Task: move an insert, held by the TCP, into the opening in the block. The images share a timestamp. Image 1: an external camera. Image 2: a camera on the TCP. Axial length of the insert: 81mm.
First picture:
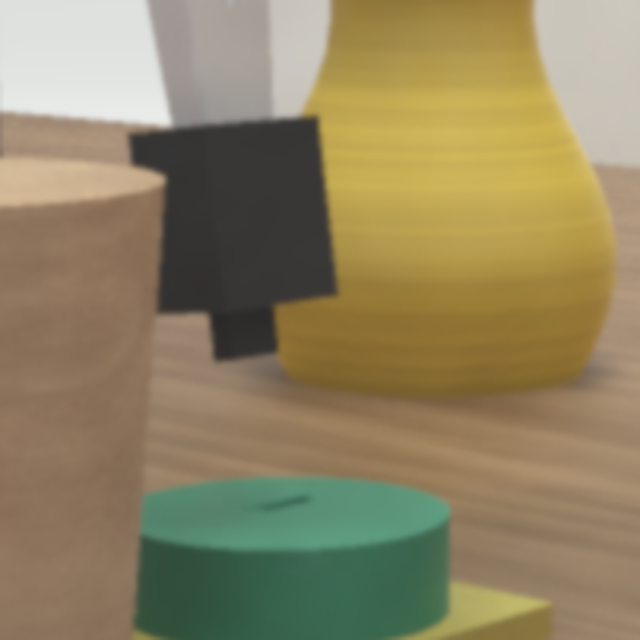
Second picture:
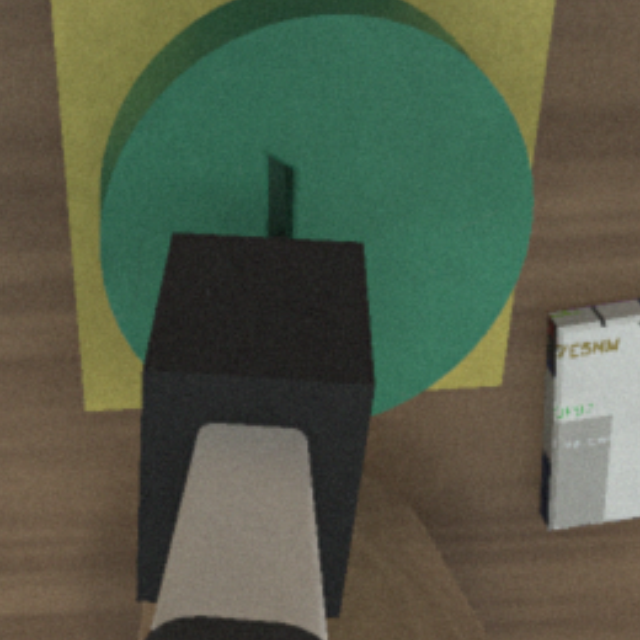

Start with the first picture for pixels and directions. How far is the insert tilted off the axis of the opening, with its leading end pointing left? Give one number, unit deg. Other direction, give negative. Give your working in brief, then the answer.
Leading end at (251, 357)
30 mm back along its center line: (224, 134)
If it were straight, that would be at (245, 133)
The difference has a component of 21.4 px left
At about 7.5 px/mm, that's 21.4 / 7.5 = 2.9 mm
Its rear end leans asin(2.9 / 30) = 6° that way, so its leading end points right
Answer: -6

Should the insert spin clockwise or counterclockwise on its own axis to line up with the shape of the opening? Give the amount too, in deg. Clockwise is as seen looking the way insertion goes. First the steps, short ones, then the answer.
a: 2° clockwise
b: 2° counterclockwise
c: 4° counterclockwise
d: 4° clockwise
Across its leading end, its midline runs from (222, 362) to (279, 352)
Matched to the opening, that would run from (224, 362) to (277, 352)
So it's rolled about 4° clockwise
Answer: c

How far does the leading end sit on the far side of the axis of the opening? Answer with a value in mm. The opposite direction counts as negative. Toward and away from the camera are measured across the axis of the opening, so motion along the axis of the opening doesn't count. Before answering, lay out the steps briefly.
The first picture: leading end at (251, 357), opening at (282, 503)
The second picture: leading end at (260, 312), opening at (280, 214)
Let g be the gap along the axis, d the offset away from the first picture's camera, and s the offset to the right in the first picture
s ≈ -3.9 mm
In the first picture it looks 20.0 mm out along the axis: 0.98 g + 0.22 d = 20.0
In the second picture it looks 7.6 mm out along the axis: 0.38 g - 0.82 d - 0.42 s = 7.6
Solving: g = 20.0 mm, d = 2.0 mm
Answer: 2.0

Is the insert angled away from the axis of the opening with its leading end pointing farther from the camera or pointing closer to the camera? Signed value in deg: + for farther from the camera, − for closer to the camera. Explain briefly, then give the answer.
If it were straight, the insert would be seen about 80° from end-on
It's seen about 86° from end-on
Its rear end leans 86 - 80 = 6° farther from the camera, so its leading end points closer to the camera
Answer: -6
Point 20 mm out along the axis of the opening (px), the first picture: (280, 359)
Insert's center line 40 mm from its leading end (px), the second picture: (241, 572)
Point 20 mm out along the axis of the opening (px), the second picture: (306, 296)
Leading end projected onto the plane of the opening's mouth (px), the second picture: (239, 229)
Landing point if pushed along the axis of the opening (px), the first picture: (254, 500)

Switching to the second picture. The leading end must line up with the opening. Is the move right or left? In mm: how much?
Right, 4.4 mm

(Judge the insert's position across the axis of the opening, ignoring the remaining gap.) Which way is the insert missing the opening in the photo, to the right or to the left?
It's missing it to the left.
